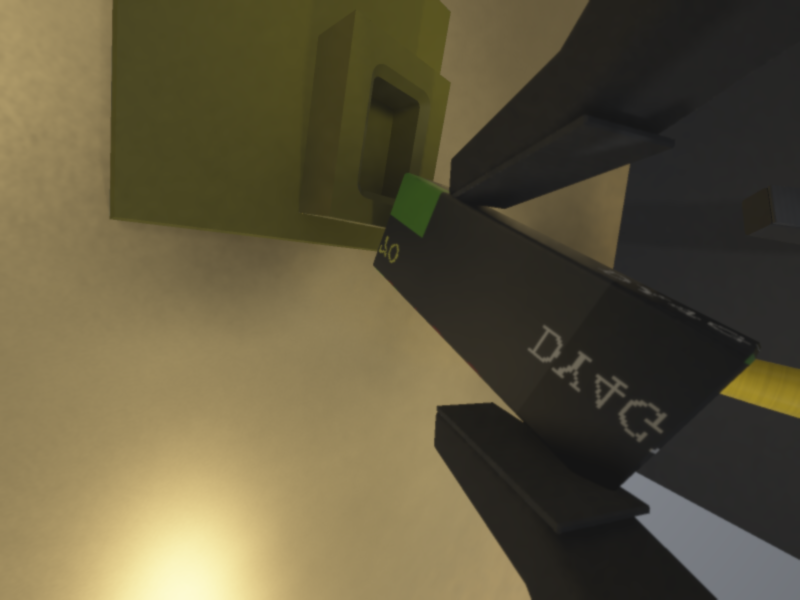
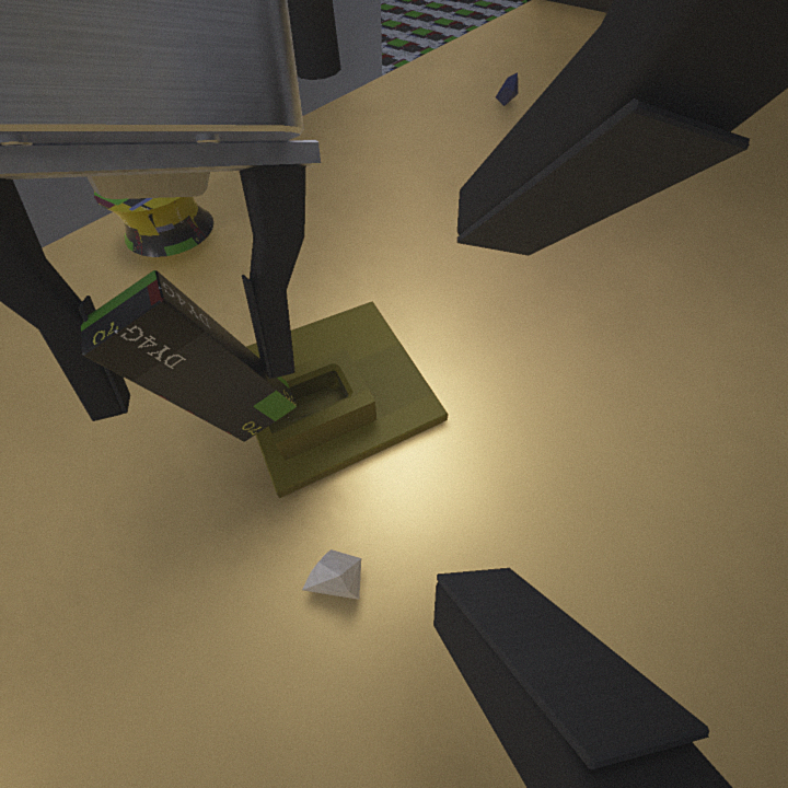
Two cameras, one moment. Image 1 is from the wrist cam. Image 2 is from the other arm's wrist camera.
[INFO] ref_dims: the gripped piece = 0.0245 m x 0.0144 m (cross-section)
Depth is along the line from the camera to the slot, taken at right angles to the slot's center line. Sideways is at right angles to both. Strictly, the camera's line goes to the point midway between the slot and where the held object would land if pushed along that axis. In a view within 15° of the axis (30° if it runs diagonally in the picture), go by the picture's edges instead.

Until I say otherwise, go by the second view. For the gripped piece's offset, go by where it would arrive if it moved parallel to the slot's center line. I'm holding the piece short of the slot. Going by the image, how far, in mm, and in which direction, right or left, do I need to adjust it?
19.6 mm, right
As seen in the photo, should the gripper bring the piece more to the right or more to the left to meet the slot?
It should bring it more to the right.
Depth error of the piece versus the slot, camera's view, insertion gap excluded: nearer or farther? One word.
nearer
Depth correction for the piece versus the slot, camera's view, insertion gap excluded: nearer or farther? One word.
farther
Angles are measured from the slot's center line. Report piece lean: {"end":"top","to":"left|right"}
{"end":"top","to":"left"}
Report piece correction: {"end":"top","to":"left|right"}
{"end":"top","to":"right"}
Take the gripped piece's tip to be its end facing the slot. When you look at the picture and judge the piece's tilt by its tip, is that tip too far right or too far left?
The tip is too far right.
